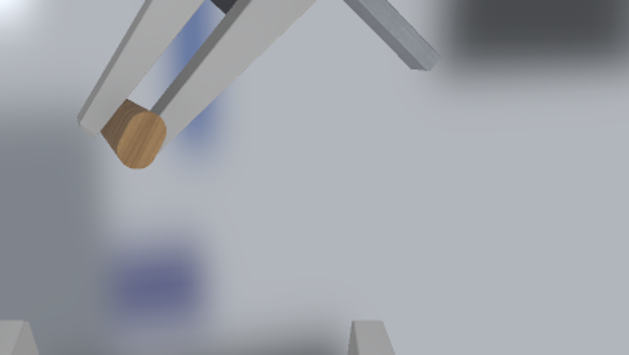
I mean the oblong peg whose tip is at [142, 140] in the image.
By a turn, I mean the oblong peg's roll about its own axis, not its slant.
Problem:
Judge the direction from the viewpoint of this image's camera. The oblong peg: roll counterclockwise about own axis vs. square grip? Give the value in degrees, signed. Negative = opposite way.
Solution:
11
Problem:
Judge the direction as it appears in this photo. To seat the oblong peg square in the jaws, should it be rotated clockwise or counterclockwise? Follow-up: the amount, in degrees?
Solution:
11 degrees clockwise
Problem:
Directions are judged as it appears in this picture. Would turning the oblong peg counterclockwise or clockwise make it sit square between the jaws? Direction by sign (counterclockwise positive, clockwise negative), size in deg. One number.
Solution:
-11
